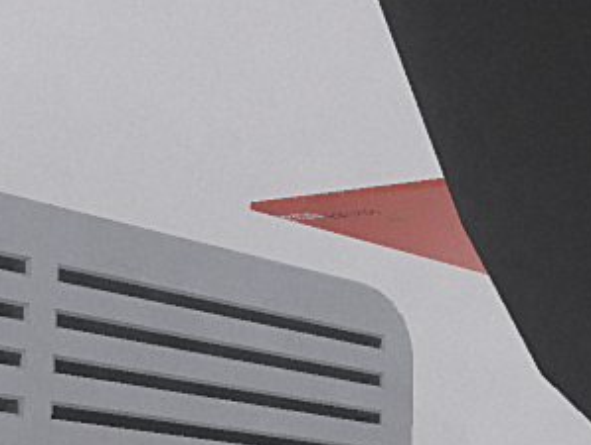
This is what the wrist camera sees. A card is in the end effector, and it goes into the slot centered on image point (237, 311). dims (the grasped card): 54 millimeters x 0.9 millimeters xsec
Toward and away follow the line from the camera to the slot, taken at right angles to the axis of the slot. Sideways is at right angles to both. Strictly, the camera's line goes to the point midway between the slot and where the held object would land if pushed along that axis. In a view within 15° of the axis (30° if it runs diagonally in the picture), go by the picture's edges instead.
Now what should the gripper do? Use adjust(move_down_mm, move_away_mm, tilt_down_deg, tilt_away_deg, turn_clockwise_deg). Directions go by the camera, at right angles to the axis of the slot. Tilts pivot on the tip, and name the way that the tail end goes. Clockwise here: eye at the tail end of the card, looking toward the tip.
adjust(-1.2, -2.2, -9, 6, 0)

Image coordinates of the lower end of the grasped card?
(429,255)

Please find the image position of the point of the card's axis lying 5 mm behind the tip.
(453,254)

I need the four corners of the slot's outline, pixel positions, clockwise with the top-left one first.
(63,268), (380,337), (380,348), (63,281)

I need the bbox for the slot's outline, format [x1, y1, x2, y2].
[63, 268, 380, 348]

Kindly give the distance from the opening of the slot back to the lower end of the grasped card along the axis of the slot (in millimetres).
42.1 mm

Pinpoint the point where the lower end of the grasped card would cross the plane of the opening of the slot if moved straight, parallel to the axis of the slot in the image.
(251,315)

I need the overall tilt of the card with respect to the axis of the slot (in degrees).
11°
